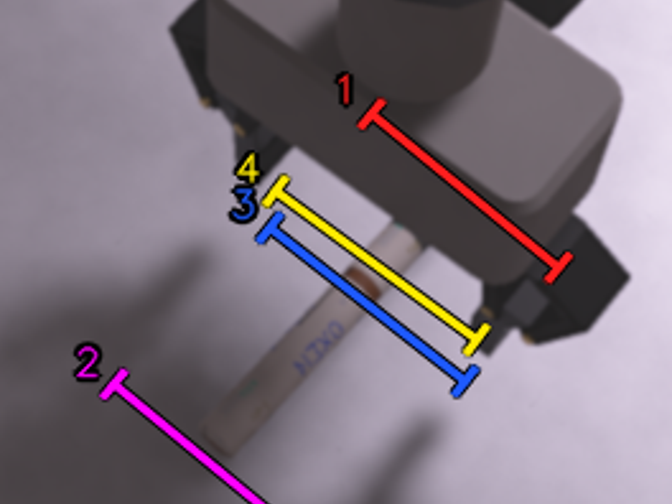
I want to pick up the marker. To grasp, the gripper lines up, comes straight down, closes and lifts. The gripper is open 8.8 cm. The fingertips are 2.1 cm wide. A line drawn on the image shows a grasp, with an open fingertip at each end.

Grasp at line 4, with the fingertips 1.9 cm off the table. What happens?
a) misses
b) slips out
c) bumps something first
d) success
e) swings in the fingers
a
